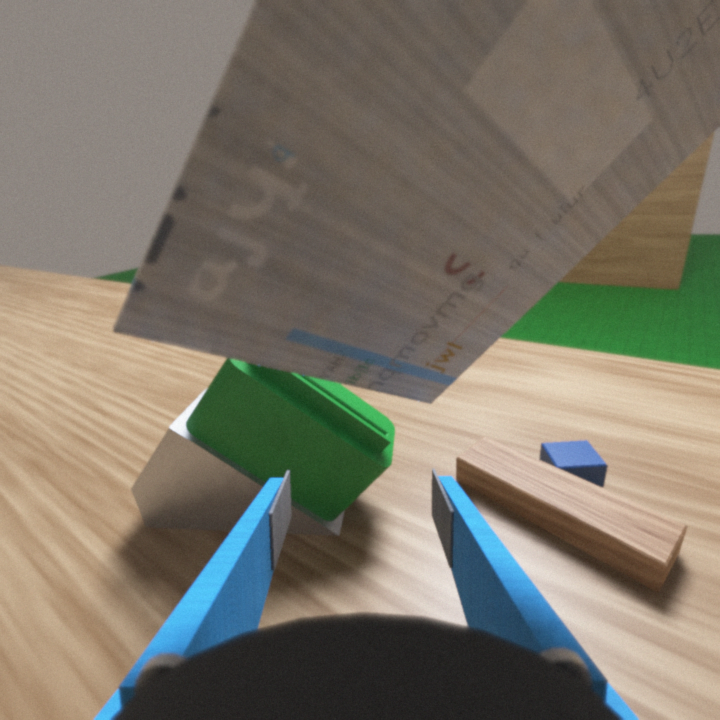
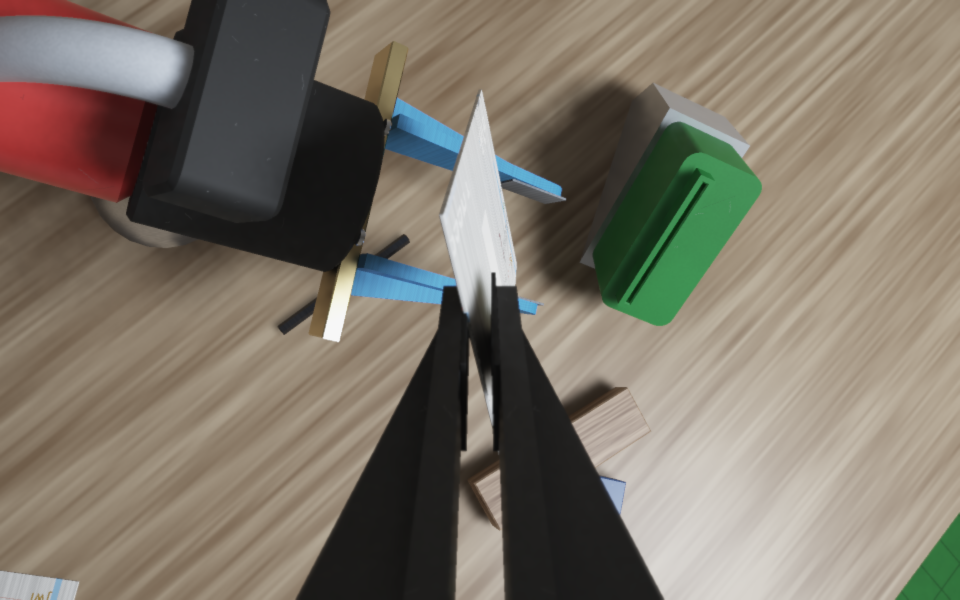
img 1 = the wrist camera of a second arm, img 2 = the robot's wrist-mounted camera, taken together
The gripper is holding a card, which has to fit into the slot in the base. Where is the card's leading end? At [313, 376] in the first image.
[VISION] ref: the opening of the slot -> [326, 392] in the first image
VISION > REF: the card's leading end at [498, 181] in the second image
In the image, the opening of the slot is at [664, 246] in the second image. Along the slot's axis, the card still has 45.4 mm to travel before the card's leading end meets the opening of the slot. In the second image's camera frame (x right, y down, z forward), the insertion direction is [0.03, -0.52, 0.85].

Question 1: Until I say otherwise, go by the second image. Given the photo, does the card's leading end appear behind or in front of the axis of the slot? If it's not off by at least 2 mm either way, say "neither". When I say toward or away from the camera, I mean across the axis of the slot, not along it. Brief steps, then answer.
The second image: leading end at [498, 181], slot at [664, 246]
The first image: leading end at [313, 376], slot at [326, 392]
Let g be the gap along the axis, d the offset away from the second image's camera, and s the offset to the right in the second image
s ≈ -46.9 mm
In the second image it looks -35.5 mm out along the axis: 0.49 g + 0.86 d + 0.15 s = -35.5
In the first image it looks 0.6 mm out along the axis: 0.86 g + 0.39 d + 0.33 s = 0.6
Solving: g = 45.4 mm, d = -59.0 mm
So: In front
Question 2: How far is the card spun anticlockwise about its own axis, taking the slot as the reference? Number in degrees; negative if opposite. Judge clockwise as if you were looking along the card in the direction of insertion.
35
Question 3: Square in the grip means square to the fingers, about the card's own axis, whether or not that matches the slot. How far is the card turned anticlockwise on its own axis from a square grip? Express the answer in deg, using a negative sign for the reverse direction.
12
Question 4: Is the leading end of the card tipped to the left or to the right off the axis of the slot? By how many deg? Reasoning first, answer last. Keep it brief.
Leading end at [498, 181]
50 mm back along its center line: [487, 259]
If it were straight, that would be at [496, 263]
The difference has a component of 7.7 px to the left
At about 4.3 px/mm, that's 7.7 / 4.3 = 1.8 mm
Its tail end leans asin(1.8 / 50) = 2° that way, so its leading end points to the right
So: Right, 2°
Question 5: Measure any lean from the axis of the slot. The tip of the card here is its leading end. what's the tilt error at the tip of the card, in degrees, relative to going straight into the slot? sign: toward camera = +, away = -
-2°
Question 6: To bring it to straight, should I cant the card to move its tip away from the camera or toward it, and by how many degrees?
Tip toward the camera, 2°
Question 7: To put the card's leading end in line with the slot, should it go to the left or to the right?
Right
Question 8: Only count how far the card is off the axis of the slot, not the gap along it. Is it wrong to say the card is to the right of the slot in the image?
Yes
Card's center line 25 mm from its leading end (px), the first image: [421, 242]
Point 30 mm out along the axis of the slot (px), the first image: [376, 331]
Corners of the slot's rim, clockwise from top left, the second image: [701, 184], [705, 186], [630, 302], [626, 300]
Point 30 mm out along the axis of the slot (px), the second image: [681, 286]
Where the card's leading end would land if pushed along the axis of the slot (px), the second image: [500, 132]
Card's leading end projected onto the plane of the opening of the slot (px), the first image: [188, 535]
